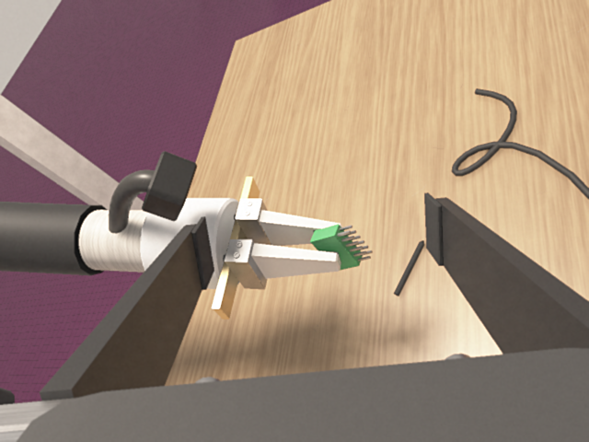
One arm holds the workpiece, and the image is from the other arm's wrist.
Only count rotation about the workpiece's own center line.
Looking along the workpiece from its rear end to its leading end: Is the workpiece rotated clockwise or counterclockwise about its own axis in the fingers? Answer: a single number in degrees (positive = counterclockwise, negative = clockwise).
15
